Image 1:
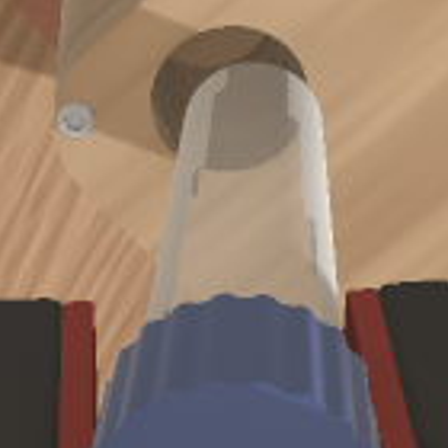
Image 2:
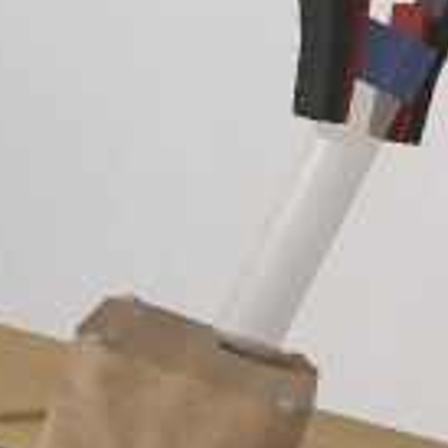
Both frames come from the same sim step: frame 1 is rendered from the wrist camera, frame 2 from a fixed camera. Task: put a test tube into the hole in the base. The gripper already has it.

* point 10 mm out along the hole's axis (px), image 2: [269, 315]
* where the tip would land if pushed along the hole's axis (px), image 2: [239, 350]
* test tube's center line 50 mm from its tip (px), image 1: [244, 314]
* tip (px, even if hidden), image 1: [253, 124]
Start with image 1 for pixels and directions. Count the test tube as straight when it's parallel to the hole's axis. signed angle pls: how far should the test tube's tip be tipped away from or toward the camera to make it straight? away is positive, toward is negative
-5.2°
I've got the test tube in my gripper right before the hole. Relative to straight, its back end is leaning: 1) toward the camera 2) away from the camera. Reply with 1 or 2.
1
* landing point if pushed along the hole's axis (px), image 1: [252, 121]
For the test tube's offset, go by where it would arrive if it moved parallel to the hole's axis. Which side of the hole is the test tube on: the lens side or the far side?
the far side
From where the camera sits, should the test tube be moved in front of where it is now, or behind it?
in front
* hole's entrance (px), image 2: [255, 355]
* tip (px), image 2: [241, 346]
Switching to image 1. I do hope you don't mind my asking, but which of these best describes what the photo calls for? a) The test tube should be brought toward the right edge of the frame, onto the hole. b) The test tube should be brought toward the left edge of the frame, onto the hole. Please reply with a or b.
b
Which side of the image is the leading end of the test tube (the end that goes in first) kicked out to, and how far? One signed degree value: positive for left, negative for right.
-5.2°
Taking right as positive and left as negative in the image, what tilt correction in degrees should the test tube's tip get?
-5.2°
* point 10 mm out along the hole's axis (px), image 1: [237, 134]
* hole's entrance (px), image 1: [229, 100]
